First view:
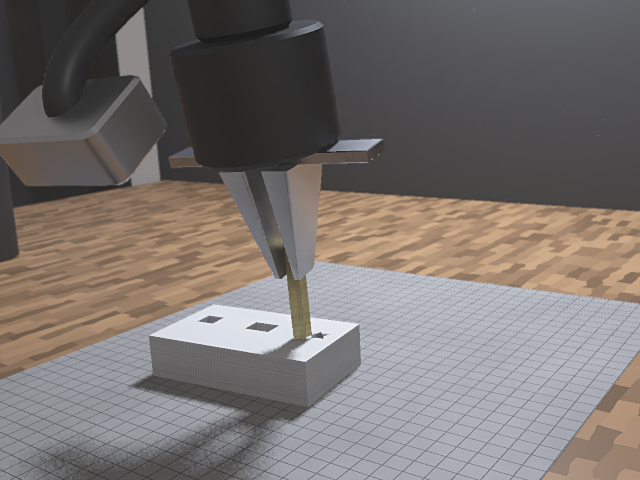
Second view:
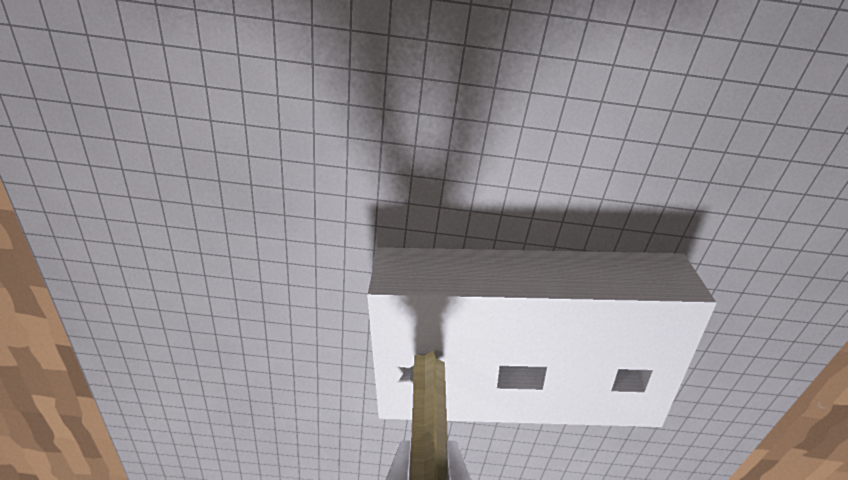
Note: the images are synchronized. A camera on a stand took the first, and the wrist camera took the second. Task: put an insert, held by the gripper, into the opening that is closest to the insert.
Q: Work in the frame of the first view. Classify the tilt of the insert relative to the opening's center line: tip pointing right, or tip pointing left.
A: right
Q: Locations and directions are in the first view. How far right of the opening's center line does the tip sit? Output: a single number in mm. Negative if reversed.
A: -9
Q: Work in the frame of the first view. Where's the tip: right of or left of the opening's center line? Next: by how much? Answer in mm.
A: 9 mm left
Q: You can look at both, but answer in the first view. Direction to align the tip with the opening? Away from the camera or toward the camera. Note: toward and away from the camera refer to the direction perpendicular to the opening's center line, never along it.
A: away
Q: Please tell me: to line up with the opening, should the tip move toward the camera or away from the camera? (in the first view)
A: away
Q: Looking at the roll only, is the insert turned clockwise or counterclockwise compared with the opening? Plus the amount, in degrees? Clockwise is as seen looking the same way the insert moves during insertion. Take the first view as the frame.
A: 0°
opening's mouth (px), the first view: (318, 335)
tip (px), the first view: (301, 336)
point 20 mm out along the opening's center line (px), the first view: (316, 301)
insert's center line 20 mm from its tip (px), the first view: (298, 301)
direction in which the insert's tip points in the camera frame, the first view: [0.09, 0.97, 0.22]
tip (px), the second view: (428, 361)
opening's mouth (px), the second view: (412, 375)
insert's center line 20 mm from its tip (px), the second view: (427, 412)
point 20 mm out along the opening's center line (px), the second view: (408, 425)
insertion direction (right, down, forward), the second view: [0.03, -0.57, 0.82]
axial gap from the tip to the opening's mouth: 2 mm
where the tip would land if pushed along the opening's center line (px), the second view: (428, 358)
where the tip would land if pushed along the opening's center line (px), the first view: (301, 339)
